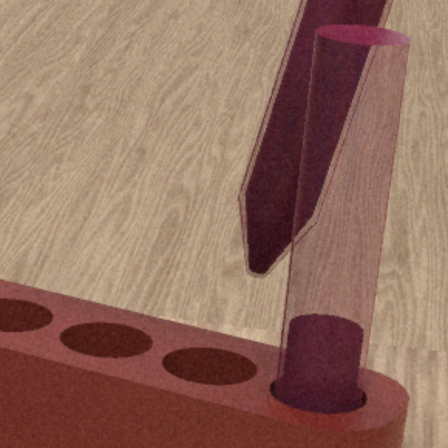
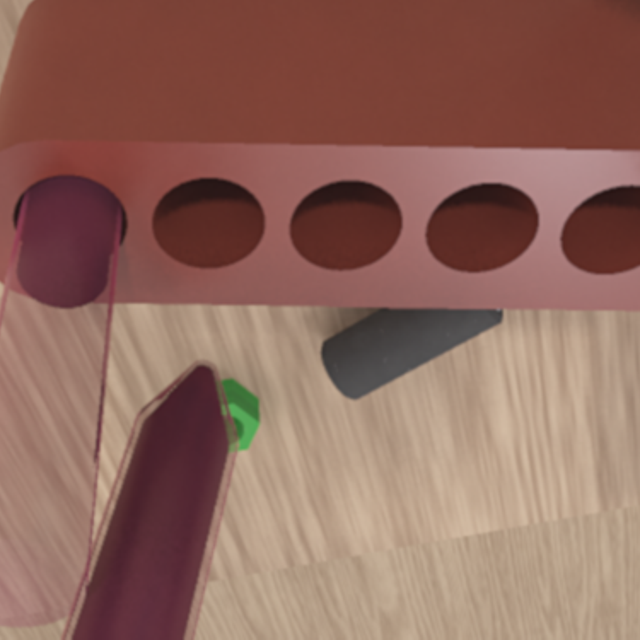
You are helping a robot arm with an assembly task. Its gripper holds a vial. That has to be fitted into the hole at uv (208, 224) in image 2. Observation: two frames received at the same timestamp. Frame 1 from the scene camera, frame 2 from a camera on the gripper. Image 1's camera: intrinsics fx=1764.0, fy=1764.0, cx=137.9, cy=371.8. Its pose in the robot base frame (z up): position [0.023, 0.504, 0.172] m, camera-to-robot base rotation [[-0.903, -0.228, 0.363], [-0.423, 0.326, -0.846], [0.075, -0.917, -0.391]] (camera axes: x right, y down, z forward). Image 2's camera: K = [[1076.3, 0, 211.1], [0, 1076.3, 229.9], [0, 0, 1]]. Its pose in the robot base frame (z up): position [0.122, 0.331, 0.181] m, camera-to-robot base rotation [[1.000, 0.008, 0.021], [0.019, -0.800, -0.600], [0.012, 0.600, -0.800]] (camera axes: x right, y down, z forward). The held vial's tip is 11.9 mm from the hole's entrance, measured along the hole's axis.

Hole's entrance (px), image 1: (209, 365)
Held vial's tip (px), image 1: (255, 274)
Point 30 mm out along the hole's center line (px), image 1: (225, 202)
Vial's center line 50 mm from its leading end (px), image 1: (342, 12)
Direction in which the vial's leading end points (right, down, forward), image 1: [-0.26, 0.86, 0.45]
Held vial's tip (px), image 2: (205, 368)
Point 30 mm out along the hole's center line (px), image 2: (211, 367)
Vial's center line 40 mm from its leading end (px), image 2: (138, 601)
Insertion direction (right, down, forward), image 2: [-0.01, -0.60, 0.80]
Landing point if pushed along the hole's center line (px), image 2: (204, 315)
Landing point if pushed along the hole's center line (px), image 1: (249, 334)

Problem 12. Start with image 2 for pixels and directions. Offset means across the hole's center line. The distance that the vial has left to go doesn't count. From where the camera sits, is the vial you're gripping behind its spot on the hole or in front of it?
Behind

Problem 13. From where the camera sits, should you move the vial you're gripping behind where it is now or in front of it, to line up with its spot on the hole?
In front

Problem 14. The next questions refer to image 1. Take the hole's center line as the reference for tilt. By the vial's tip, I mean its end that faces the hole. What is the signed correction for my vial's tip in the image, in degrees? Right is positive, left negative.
11°

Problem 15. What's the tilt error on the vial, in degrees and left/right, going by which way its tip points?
11° left
